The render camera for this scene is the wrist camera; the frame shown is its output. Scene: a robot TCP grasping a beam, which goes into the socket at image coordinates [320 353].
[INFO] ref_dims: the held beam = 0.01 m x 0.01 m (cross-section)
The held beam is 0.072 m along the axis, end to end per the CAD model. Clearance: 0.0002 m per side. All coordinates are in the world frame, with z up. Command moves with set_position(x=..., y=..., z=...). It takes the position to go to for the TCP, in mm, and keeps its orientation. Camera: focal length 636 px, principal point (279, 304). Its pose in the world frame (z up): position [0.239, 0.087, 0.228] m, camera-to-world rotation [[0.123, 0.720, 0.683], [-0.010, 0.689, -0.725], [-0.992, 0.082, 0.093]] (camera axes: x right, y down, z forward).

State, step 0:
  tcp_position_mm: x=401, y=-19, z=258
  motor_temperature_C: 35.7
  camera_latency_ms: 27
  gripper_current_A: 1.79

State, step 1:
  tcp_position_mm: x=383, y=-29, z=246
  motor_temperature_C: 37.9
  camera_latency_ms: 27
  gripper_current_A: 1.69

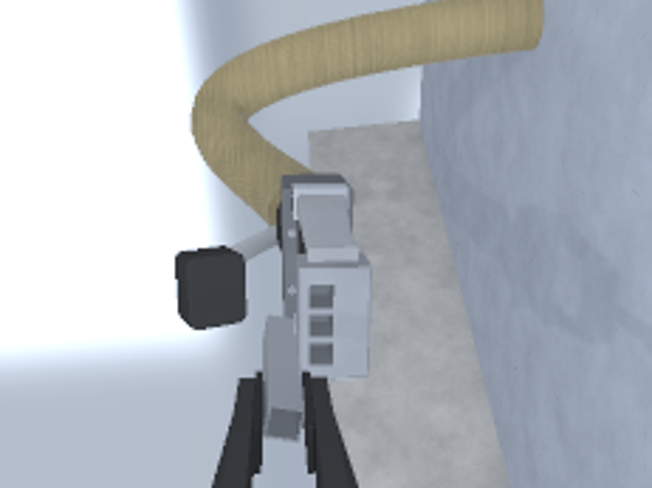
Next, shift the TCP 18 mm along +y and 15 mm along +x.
set_position(x=398, y=-11, z=246)
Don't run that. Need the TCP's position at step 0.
x=401, y=-19, z=258
